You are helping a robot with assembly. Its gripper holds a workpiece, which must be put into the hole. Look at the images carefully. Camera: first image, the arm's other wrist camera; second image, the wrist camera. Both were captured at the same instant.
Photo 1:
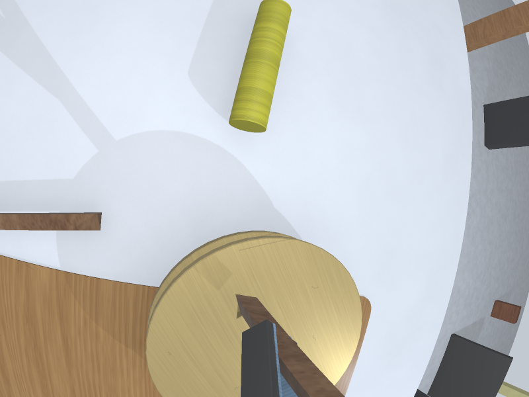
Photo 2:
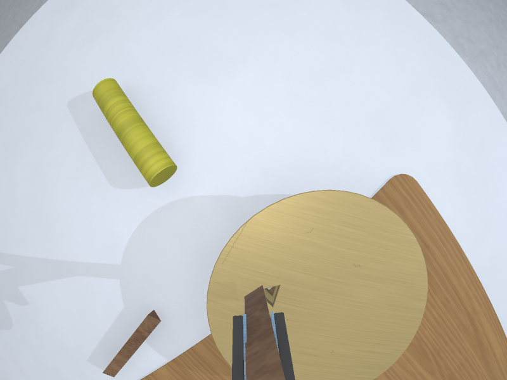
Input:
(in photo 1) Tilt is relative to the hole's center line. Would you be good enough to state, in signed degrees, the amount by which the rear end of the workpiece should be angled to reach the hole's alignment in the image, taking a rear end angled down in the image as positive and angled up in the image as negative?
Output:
-5°
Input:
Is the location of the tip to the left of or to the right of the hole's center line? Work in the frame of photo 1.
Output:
left
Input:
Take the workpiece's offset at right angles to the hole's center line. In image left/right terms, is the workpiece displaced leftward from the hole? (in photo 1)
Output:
Yes
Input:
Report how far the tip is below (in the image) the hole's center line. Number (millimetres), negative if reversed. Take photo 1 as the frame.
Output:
-5
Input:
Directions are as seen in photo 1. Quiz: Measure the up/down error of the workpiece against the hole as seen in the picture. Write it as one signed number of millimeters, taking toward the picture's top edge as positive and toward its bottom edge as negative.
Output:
+5 mm
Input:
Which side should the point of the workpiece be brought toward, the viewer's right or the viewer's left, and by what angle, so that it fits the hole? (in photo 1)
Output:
The viewer's right, 2°
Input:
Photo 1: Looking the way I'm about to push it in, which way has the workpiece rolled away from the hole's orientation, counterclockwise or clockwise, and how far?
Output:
Counterclockwise, 20°.
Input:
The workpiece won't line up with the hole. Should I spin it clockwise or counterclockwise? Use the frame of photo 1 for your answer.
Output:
Spin it 20° clockwise.
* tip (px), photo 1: [244, 301]
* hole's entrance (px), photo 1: [245, 306]
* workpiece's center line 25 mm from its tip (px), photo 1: [268, 335]
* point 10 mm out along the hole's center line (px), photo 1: [252, 316]
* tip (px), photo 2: [257, 295]
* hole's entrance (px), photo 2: [269, 294]
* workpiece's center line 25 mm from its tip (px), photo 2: [260, 320]
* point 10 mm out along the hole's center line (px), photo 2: [269, 302]
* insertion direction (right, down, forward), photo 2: [0.06, 0.07, 1.00]
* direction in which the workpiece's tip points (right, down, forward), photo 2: [-0.04, 0.04, 1.00]
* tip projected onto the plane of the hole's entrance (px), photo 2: [257, 291]
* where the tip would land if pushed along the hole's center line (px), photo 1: [240, 296]
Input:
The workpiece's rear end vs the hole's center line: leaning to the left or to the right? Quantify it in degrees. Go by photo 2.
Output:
6° right
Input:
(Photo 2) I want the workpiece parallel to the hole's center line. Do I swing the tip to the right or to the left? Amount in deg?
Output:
6° right
